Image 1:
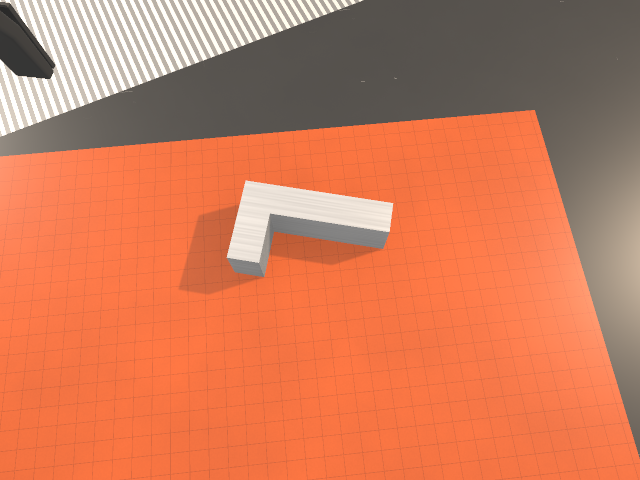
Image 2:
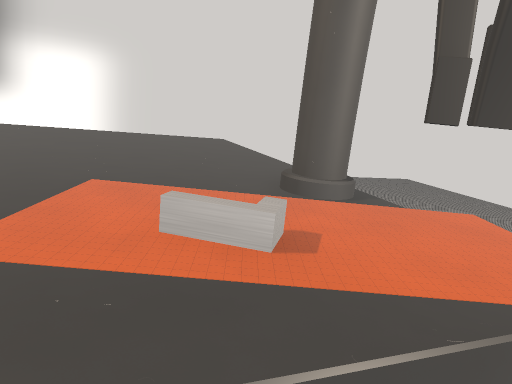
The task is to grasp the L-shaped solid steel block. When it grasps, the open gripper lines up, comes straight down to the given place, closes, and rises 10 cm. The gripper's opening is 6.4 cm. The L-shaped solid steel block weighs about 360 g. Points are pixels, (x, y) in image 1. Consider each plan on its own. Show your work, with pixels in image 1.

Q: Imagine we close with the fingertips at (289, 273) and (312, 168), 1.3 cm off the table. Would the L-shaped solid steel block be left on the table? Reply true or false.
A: Way in: clear.
The fingers overlap it by 1.3 cm from their tips.
Width at the pads: 1.6 cm
Once gripped, the pads press on it head-on.
Weight: about 360 g
Center of mass: (300, 222), 0.5 cm horizontally from the middle of where it's gripped
The pads can hold that.
Answer: false

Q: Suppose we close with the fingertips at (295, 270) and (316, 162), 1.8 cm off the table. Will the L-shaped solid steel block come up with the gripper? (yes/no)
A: Way in: clear.
The fingers overlap it by 0.8 cm from their tips.
Width at the pads: 1.6 cm
Once gripped, the pads press on it head-on.
Weight: about 360 g
Center of mass: (300, 222), 0.6 cm horizontally from the middle of where it's gripped
The pads can hold that.
Answer: yes

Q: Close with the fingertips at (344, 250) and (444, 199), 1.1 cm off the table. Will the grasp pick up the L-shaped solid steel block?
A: Way in: clear.
The fingers overlap it by 1.5 cm from their tips.
They only catch its edge, so the first finger pushes it aside.
Answer: No.

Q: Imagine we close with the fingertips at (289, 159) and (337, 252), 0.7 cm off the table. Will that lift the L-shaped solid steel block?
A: Way in: clear.
The fingers overlap it by 1.9 cm from their tips.
Width at the pads: 2.4 cm
Once gripped, the pads press on it head-on.
Weight: about 360 g
Center of mass: (300, 222), 1.2 cm horizontally from the middle of where it's gripped
The pads can hold that.
Answer: Yes.

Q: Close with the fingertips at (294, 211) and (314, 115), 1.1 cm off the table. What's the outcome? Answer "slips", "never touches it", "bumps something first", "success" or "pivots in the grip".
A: Way in: a finger hits the L-shaped solid steel block at (306, 205).
Answer: bumps something first
